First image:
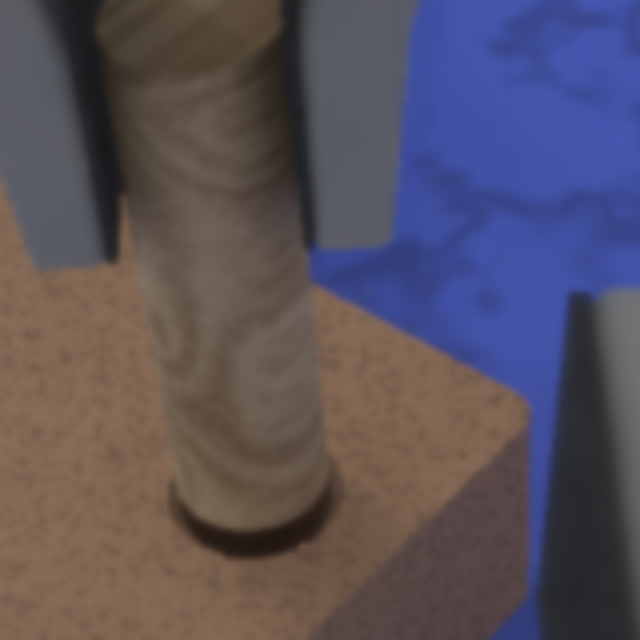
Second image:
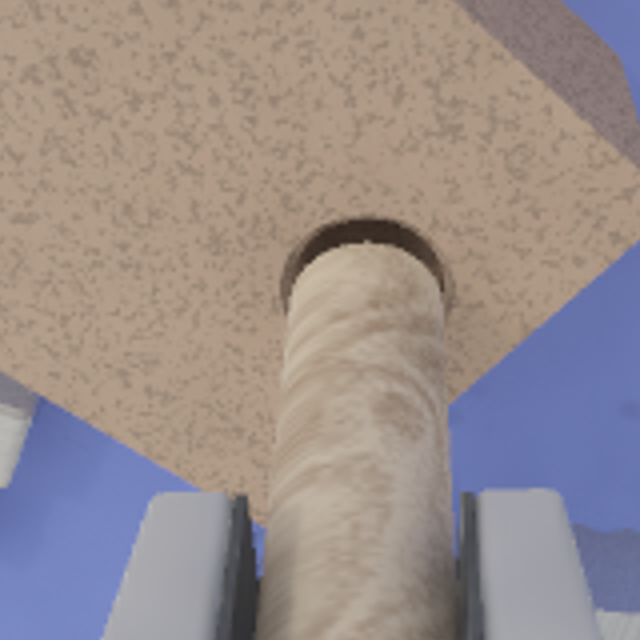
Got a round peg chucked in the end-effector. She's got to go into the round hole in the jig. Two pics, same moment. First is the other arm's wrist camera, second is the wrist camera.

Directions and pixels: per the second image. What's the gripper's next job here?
It's lined up and straight, so push it straight in.
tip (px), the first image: [251, 470]
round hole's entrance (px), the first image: [255, 491]
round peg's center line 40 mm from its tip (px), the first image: [204, 121]
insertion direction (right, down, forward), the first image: [0.10, 0.69, 0.72]
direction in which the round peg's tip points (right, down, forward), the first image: [0.10, 0.69, 0.72]
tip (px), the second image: [366, 310]
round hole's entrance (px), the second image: [367, 293]
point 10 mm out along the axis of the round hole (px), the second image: [365, 358]
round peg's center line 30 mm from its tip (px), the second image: [359, 544]
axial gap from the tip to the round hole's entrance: 3 mm
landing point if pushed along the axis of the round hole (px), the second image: [366, 293]
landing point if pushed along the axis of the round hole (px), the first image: [254, 491]
